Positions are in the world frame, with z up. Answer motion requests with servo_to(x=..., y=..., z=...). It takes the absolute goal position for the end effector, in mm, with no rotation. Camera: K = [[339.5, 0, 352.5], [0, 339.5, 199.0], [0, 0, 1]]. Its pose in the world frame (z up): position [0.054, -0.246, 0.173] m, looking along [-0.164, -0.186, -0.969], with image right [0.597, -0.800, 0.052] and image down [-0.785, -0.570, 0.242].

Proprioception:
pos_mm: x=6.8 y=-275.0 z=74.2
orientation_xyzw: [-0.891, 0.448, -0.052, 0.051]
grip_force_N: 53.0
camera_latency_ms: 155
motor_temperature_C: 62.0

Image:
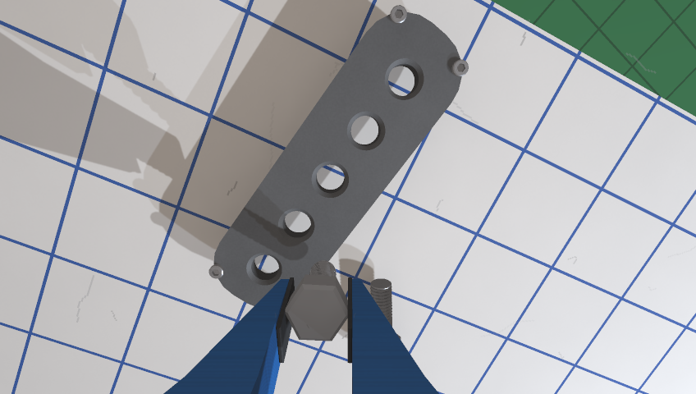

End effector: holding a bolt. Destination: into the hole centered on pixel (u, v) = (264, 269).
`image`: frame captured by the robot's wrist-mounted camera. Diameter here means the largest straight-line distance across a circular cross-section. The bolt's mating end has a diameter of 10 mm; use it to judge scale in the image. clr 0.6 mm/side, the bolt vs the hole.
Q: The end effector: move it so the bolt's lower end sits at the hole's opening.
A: servo_to(x=-8.9, y=-256.8, z=66.5)
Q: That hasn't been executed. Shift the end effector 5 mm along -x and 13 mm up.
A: servo_to(x=1.8, y=-275.0, z=87.2)
